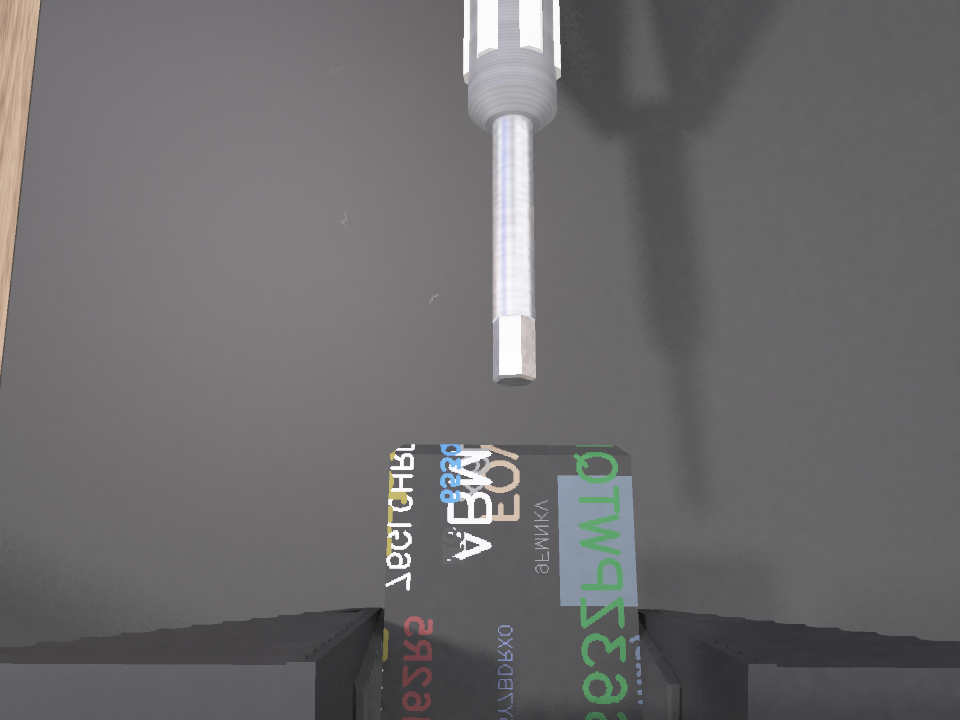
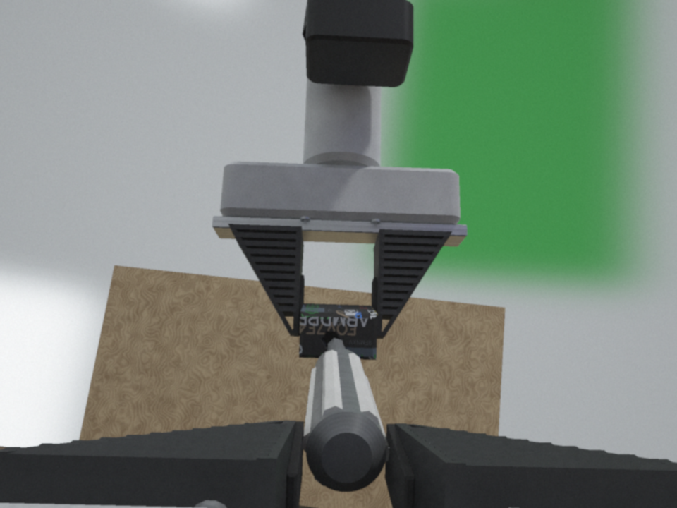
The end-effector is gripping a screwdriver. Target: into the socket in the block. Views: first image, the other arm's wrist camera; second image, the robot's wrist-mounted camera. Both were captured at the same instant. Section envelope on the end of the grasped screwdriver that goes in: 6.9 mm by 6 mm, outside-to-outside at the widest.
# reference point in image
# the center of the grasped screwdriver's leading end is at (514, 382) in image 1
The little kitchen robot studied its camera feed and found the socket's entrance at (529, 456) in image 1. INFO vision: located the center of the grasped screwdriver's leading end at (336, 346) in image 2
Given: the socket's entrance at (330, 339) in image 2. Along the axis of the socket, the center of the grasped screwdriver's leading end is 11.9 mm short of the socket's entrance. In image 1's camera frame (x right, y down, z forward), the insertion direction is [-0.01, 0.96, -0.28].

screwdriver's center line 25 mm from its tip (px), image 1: (513, 236)
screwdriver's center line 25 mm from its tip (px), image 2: (337, 357)
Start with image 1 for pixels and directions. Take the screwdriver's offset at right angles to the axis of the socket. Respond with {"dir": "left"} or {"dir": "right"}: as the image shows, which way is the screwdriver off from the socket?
{"dir": "left"}
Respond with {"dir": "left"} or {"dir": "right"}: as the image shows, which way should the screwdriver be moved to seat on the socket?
{"dir": "right"}
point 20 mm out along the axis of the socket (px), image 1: (527, 331)
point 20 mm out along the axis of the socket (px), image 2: (330, 347)
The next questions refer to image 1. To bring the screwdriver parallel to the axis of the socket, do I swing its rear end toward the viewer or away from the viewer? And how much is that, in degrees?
0 degrees
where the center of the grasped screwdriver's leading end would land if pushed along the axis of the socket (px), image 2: (335, 341)
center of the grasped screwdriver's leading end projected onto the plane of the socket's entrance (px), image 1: (514, 457)
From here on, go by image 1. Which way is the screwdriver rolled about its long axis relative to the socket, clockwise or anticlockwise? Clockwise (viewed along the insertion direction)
clockwise
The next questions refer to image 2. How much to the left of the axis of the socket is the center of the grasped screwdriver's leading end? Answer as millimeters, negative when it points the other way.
-2.1
